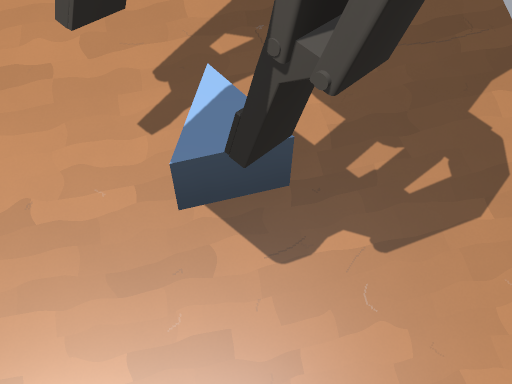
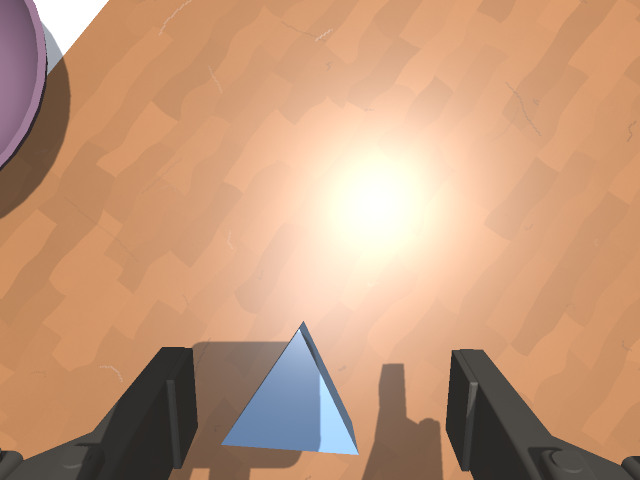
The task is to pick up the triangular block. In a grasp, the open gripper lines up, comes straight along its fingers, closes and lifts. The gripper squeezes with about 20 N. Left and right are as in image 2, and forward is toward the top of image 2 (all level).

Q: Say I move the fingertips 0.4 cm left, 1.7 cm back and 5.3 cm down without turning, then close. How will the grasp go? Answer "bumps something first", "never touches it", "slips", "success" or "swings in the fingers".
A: success

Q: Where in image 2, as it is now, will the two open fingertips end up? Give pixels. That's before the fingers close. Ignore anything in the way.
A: (221, 403) and (399, 404)

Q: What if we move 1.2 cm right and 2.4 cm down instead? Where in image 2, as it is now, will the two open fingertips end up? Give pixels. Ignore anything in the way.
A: (253, 371) and (465, 373)

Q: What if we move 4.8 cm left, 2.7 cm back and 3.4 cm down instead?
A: (75, 448) and (275, 450)
